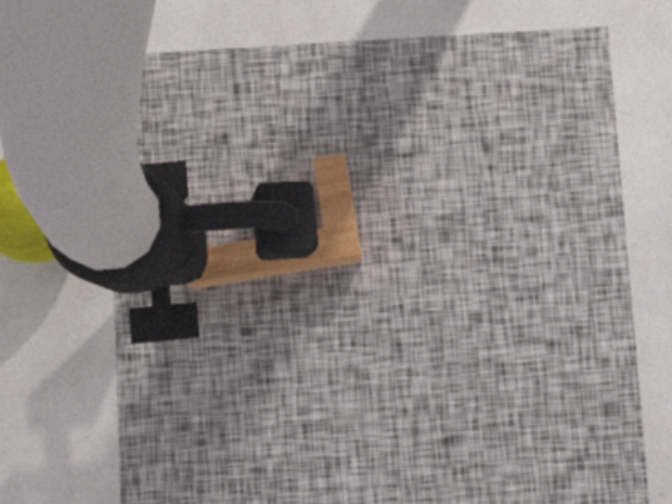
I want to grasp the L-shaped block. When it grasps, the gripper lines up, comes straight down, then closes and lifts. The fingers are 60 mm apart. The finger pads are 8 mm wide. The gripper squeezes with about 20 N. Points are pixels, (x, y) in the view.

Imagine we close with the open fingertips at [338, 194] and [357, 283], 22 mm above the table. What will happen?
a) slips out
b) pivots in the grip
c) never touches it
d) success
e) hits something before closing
e
